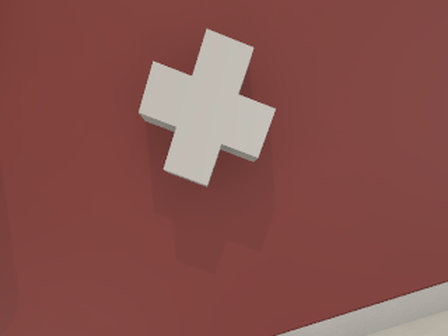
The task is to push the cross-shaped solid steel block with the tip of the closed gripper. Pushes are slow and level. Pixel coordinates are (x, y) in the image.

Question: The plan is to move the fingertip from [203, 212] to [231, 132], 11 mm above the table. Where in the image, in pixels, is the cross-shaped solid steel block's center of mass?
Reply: [207, 115]

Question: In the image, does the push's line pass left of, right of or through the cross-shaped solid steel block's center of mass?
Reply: Right of it

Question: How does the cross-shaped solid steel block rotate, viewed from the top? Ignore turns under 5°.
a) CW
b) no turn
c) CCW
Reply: c
